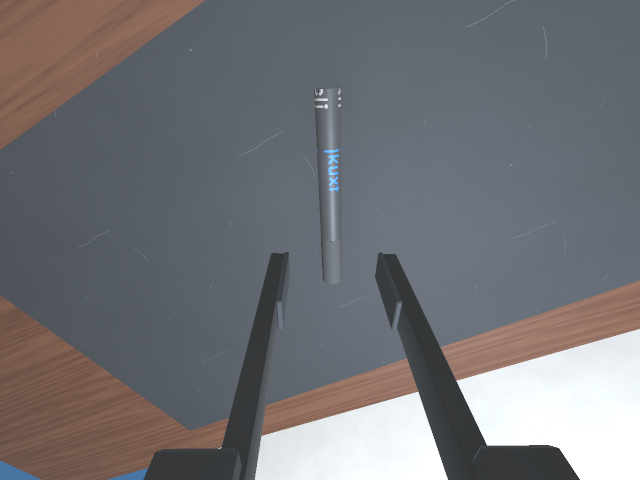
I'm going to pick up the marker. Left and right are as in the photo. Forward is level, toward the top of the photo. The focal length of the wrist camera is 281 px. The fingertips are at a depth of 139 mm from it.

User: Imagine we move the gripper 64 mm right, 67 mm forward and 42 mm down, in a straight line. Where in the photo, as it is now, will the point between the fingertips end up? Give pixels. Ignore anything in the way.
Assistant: (455, 107)

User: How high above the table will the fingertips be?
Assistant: 40 mm

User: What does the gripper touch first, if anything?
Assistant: Nothing
